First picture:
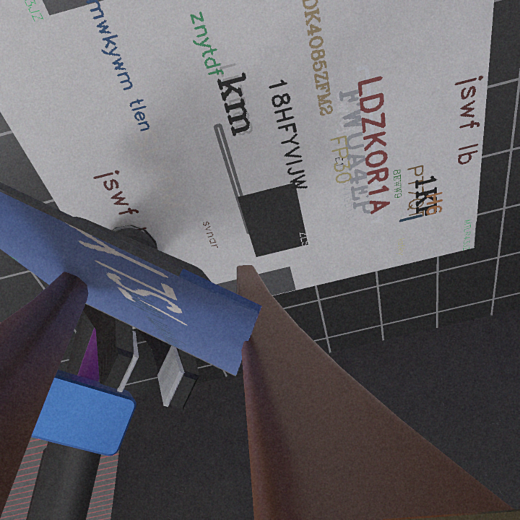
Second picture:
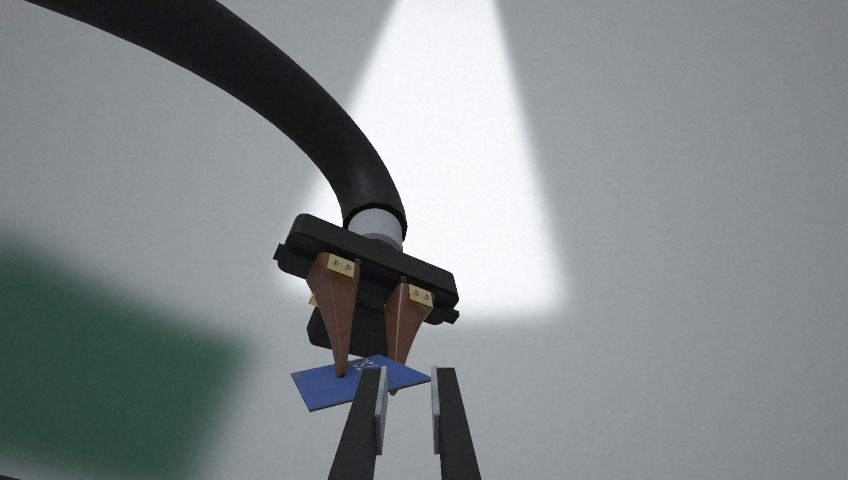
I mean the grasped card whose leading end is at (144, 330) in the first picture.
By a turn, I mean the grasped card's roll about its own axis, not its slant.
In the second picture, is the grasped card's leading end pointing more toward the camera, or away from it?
Toward
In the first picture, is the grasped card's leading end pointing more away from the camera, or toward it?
Away
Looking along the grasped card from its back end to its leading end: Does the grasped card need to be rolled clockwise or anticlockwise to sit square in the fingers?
Anticlockwise
